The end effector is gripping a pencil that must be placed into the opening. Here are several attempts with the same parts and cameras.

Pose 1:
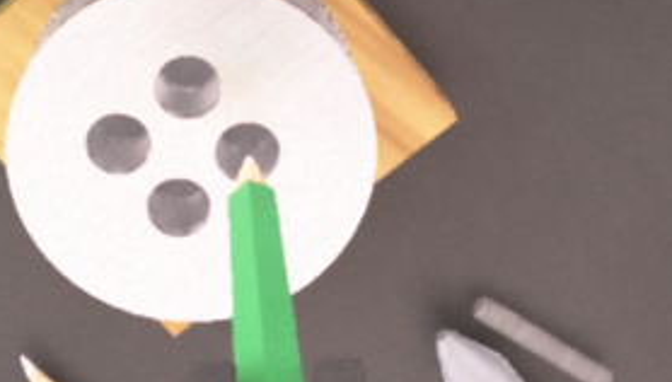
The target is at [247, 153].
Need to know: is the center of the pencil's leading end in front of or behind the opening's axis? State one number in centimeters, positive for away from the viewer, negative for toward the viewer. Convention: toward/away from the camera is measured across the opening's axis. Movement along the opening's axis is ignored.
-0.2

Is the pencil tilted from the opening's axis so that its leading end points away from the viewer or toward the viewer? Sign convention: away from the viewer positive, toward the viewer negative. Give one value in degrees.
0.0
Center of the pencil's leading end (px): [248, 158]
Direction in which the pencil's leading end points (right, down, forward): [-0.01, -0.32, 0.95]
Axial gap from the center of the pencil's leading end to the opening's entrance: 0.9 cm

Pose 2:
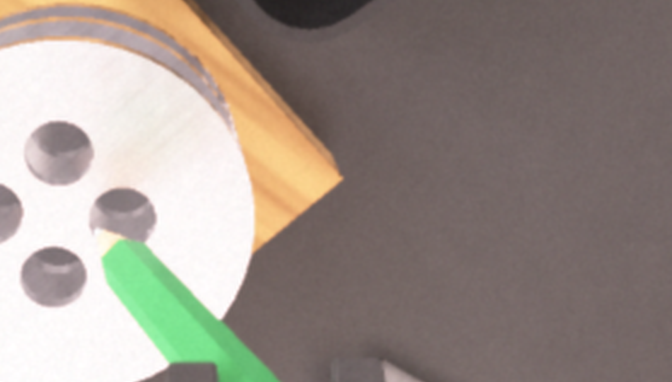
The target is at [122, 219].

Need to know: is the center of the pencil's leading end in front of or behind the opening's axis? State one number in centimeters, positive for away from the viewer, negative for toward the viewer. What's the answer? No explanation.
0.1

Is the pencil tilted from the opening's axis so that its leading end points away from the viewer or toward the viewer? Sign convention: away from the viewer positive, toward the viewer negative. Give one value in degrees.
7.1
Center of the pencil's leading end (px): [97, 231]
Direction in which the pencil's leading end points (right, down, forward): [-0.32, -0.16, 0.93]
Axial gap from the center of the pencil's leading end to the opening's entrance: 0.5 cm

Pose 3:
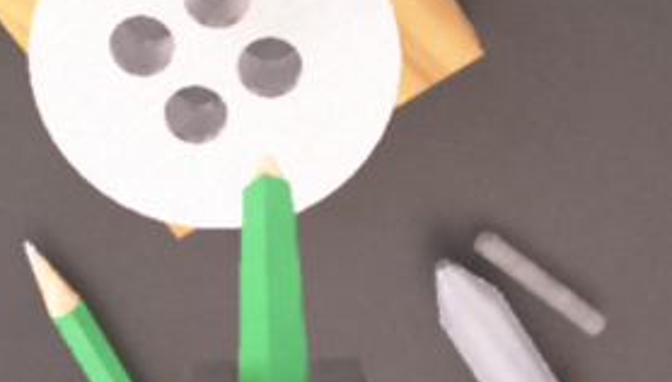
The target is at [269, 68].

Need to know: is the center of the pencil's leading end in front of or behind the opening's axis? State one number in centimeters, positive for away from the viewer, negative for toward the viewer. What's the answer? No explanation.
1.1

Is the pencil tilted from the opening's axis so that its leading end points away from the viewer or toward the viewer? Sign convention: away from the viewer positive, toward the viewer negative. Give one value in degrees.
3.3
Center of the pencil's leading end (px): [267, 150]
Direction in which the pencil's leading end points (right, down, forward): [0.03, -0.34, 0.94]
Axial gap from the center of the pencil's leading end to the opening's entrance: 1.5 cm

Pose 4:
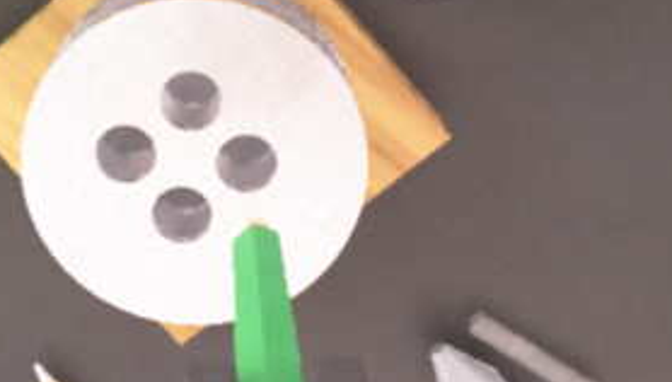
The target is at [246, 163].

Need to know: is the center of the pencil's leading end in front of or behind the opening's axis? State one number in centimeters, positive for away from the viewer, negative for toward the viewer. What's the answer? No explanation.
0.1

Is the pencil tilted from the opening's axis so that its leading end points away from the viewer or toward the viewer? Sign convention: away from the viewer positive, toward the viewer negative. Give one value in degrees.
5.2
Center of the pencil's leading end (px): [254, 213]
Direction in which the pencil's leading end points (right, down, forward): [0.01, -0.19, 0.98]
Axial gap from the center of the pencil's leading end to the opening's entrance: 2.4 cm

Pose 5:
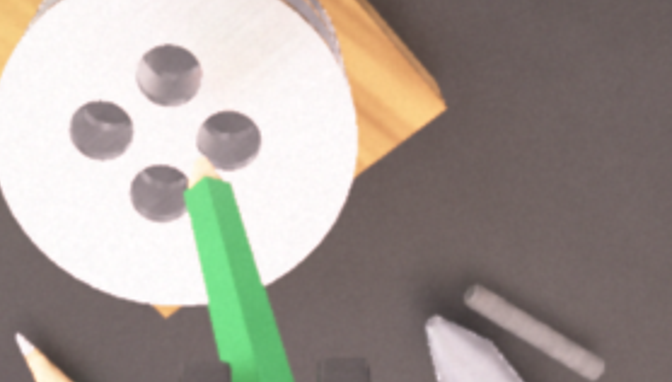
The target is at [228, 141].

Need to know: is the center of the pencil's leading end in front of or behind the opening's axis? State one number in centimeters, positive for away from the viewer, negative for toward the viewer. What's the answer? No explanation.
-0.2

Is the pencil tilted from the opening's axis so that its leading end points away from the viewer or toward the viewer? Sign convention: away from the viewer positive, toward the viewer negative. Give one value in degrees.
0.8
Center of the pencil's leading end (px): [197, 153]
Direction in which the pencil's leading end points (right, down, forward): [-0.11, -0.33, 0.94]
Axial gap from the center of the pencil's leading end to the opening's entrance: 1.3 cm

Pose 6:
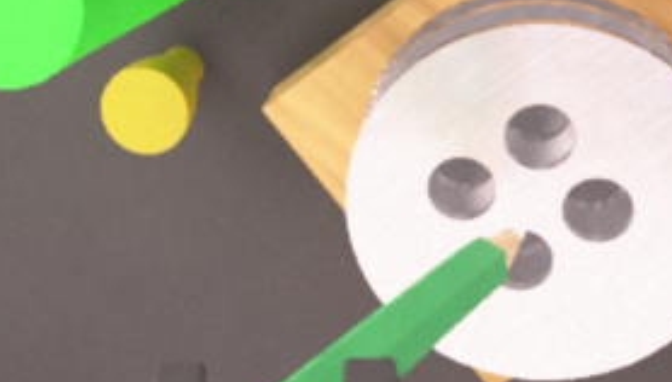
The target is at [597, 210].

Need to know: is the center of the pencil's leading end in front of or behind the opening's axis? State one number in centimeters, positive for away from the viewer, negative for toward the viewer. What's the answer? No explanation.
-0.3

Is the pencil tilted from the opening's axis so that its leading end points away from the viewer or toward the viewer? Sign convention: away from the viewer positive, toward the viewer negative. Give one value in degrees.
8.7
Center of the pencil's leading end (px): [522, 230]
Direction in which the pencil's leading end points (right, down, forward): [0.53, -0.17, 0.83]
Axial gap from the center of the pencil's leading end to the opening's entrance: 1.3 cm

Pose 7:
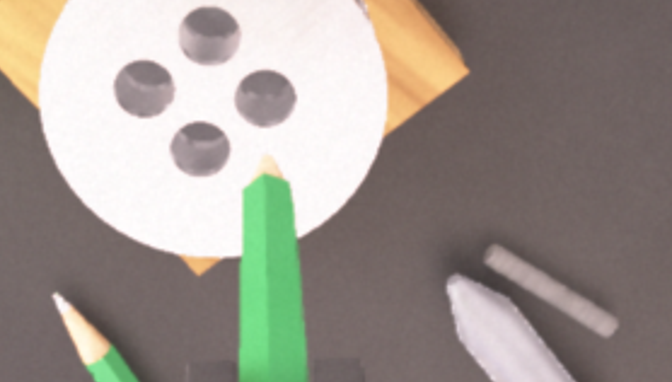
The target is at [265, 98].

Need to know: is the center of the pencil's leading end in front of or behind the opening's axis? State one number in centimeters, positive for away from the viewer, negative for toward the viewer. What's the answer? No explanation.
0.0

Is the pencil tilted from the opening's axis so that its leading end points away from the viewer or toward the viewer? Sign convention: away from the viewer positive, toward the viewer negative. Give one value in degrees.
0.0
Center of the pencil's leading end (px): [267, 150]
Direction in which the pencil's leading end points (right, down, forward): [0.03, -0.34, 0.94]
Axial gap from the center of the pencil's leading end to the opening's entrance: 2.7 cm

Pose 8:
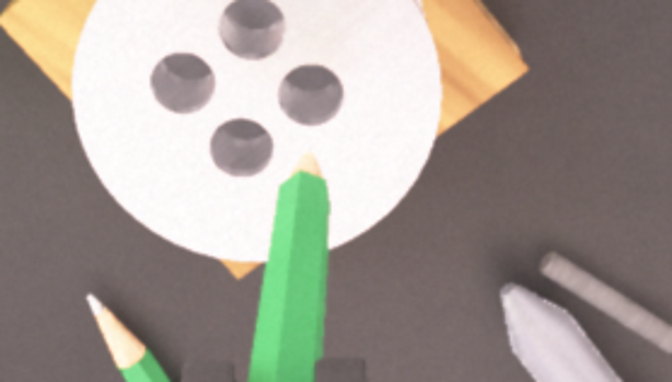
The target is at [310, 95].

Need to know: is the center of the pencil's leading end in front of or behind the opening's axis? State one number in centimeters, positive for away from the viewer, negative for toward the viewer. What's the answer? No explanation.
0.5

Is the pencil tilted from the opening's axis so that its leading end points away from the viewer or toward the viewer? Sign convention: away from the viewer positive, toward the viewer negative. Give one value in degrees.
-0.2
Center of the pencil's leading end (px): [309, 146]
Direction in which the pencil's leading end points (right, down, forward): [0.12, -0.35, 0.93]
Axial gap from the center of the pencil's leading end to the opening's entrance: 1.4 cm
